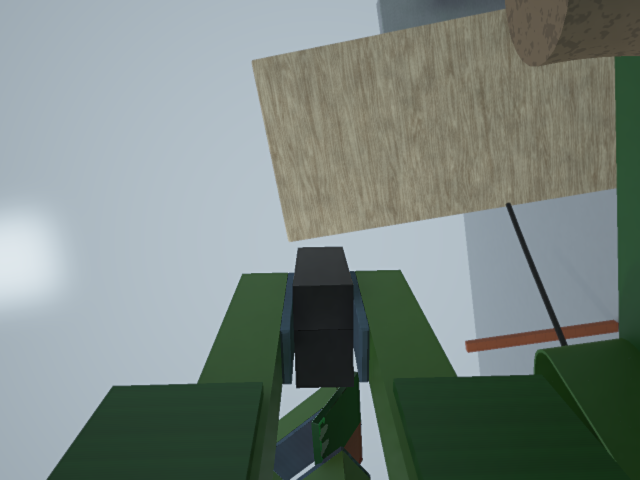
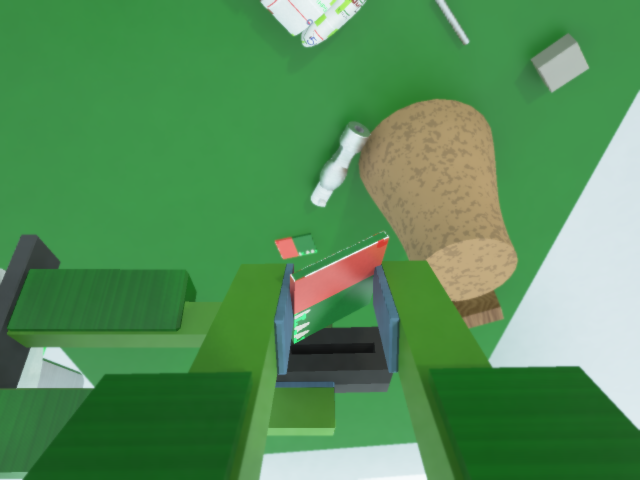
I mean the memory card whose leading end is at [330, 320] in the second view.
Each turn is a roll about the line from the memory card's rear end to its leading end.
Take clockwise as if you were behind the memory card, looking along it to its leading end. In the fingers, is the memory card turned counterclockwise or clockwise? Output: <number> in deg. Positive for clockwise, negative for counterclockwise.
-30

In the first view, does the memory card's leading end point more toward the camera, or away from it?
toward

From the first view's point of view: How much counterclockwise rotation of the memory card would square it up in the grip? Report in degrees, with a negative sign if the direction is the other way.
+30
